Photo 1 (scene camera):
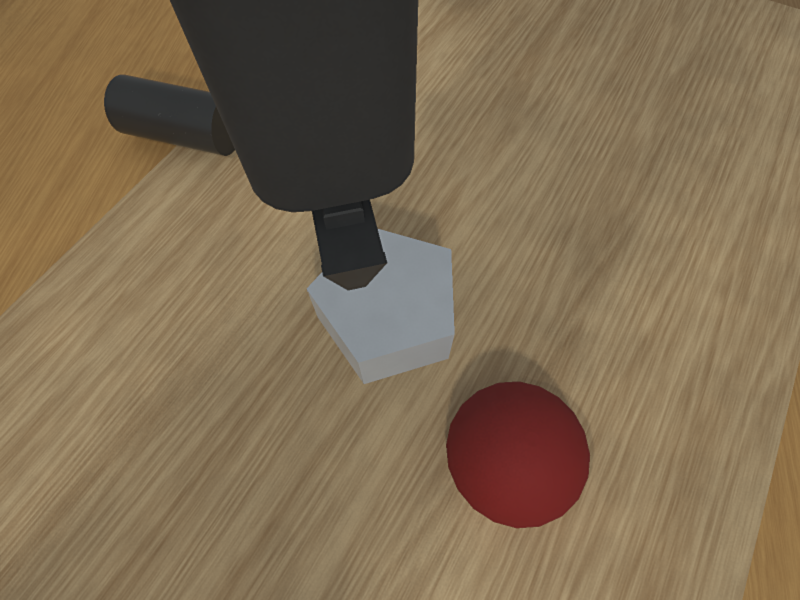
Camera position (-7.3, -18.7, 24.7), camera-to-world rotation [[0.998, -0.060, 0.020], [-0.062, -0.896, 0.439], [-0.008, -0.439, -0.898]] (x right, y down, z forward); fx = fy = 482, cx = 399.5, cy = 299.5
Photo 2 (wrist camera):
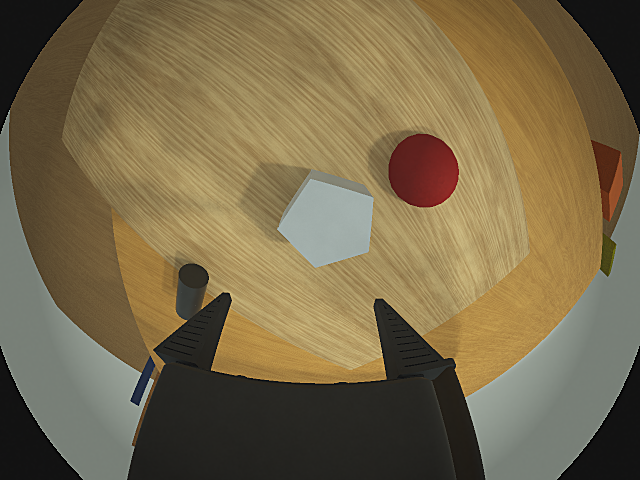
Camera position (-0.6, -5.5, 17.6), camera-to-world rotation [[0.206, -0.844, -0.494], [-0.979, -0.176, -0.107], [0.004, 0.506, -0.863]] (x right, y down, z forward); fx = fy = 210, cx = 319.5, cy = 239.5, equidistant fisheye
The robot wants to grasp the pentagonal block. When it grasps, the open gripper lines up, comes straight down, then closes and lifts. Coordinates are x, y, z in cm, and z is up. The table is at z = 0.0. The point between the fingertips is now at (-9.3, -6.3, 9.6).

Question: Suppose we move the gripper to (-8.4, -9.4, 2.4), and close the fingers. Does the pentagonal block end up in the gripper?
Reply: No.

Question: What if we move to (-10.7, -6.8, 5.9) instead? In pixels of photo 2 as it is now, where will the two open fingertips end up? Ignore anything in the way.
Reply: (253, 275) and (363, 279)

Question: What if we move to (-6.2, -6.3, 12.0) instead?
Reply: (208, 288) and (411, 294)

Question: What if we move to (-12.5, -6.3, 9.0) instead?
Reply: (237, 321) and (355, 327)

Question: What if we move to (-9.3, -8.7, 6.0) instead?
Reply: (279, 266) and (393, 268)
